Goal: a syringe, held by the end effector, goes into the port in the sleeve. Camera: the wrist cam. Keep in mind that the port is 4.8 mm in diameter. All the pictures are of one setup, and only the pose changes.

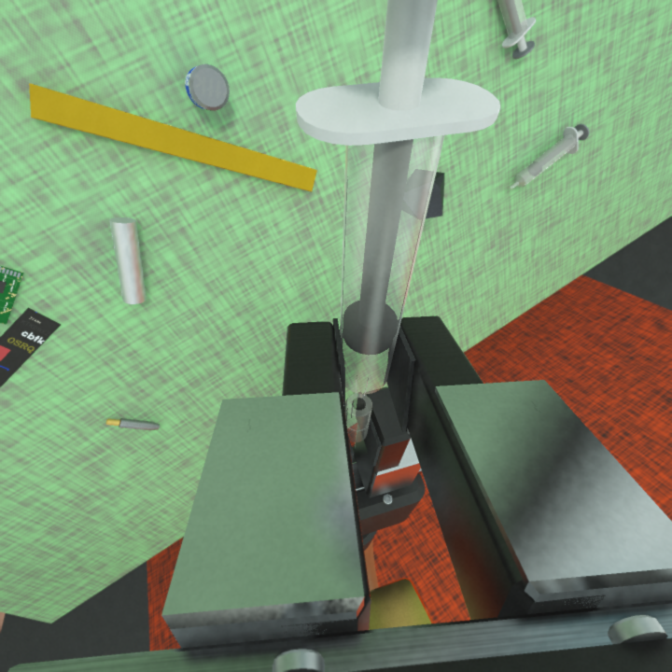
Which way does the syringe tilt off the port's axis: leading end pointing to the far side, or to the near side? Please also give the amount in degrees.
0 degrees
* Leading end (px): (360, 393)
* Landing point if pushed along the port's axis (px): (359, 403)

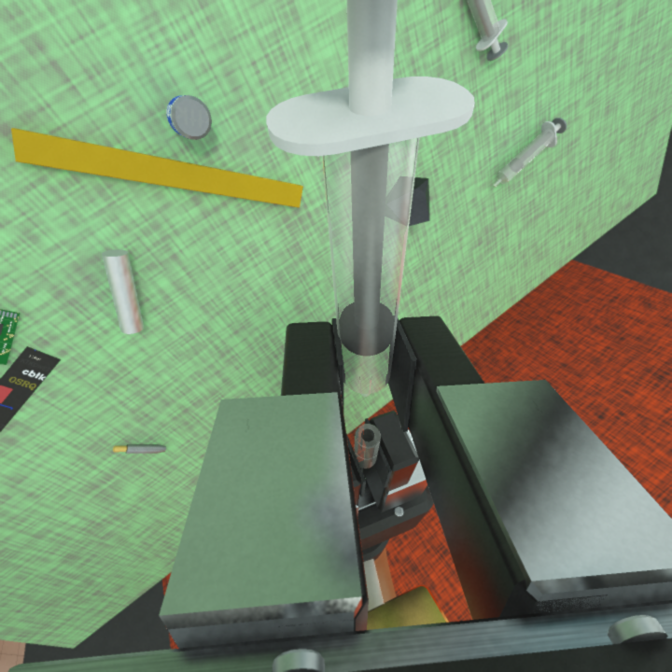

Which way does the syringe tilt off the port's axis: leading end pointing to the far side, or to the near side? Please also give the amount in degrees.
0 degrees
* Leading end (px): (365, 392)
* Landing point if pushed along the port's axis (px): (363, 417)
